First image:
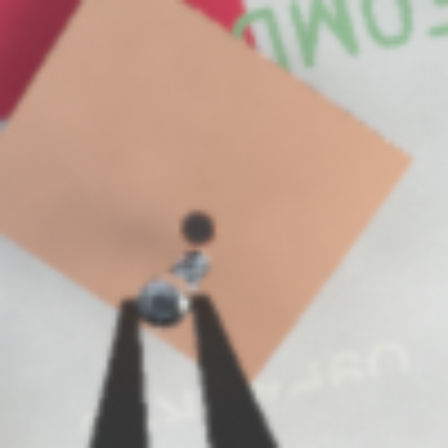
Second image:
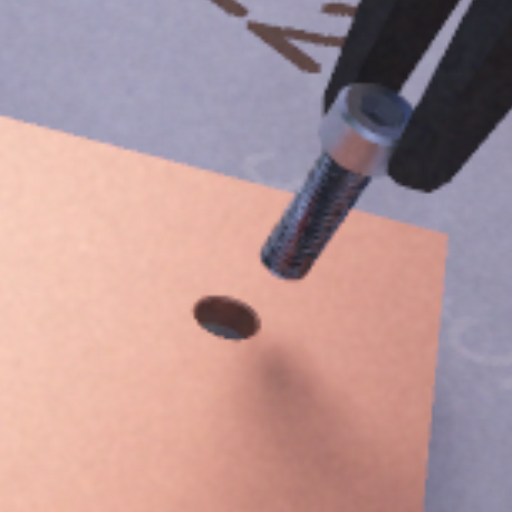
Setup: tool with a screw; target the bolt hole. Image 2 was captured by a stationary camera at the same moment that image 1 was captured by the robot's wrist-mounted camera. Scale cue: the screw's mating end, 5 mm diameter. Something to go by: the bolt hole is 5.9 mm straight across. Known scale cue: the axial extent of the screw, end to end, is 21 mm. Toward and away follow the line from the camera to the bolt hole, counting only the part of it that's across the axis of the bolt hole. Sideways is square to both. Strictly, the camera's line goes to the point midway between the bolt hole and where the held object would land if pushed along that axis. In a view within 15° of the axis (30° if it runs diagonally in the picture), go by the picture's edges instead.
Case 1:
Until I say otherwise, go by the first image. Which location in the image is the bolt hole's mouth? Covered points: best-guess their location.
(196, 229)
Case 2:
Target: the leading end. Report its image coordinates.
(195, 263)
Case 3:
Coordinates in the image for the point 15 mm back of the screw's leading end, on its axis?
(171, 293)
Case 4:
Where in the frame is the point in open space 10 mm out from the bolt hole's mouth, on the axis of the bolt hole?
(193, 242)
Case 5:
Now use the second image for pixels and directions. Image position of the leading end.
(283, 262)
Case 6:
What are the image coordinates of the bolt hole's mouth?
(226, 317)
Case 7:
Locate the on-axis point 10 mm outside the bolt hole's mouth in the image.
(252, 236)
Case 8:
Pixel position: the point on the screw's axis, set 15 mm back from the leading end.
(352, 156)
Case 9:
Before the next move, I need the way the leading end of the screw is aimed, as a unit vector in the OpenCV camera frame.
[-0.22, 0.66, 0.72]
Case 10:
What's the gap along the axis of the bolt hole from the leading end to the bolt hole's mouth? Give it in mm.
6.2 mm
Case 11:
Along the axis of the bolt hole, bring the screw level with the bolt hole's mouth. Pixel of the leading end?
(266, 311)
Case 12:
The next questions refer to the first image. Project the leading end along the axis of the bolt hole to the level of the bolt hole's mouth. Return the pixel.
(197, 254)
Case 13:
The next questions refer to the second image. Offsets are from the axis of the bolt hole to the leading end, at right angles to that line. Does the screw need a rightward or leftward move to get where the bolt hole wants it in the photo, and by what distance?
Leftward, 3.3 mm
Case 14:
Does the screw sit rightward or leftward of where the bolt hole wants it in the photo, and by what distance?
Rightward, 3.3 mm
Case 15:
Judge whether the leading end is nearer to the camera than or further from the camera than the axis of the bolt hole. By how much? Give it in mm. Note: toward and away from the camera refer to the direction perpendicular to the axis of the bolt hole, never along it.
2.7 mm further
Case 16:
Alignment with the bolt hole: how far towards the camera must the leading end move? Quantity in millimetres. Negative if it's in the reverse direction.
+2.7
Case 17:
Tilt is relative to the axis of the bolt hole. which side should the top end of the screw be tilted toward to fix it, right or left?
left
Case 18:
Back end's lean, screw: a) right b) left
a
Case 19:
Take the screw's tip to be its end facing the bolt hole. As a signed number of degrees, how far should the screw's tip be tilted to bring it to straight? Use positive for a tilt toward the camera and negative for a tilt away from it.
+6°
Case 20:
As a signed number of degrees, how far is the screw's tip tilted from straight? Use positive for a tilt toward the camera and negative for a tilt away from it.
-6°
